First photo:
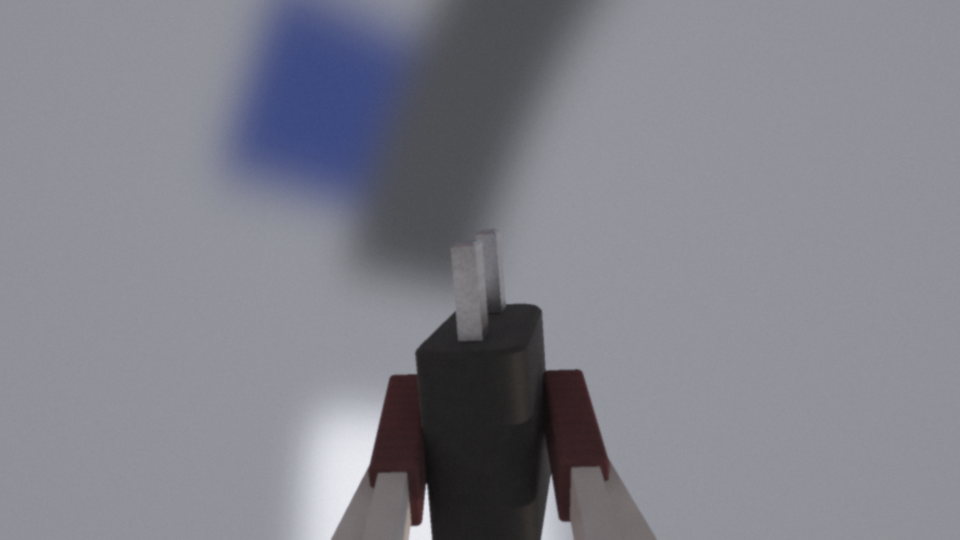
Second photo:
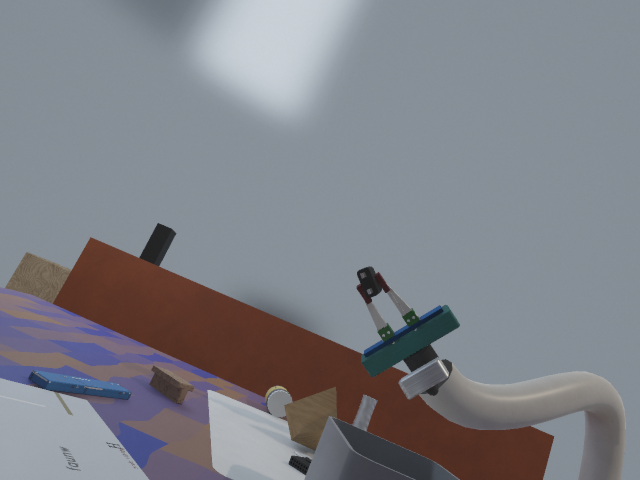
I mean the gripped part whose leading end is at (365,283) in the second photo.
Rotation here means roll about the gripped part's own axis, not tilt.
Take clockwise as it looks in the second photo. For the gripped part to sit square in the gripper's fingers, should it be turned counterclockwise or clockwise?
counterclockwise

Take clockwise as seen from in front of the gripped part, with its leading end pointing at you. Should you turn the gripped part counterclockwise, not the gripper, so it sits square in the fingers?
yes

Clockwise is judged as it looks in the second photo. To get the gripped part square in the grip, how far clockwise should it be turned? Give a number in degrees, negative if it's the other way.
-10.0

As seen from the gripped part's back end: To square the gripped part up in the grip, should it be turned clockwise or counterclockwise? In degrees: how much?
10.0° clockwise
